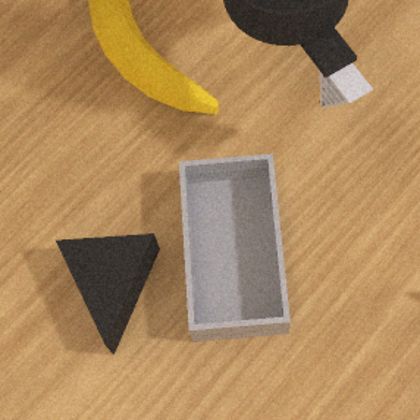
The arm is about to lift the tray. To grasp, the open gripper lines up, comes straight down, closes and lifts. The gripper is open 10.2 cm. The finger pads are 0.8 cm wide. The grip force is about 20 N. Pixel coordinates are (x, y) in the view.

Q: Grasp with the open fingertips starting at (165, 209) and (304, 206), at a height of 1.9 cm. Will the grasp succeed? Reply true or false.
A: true
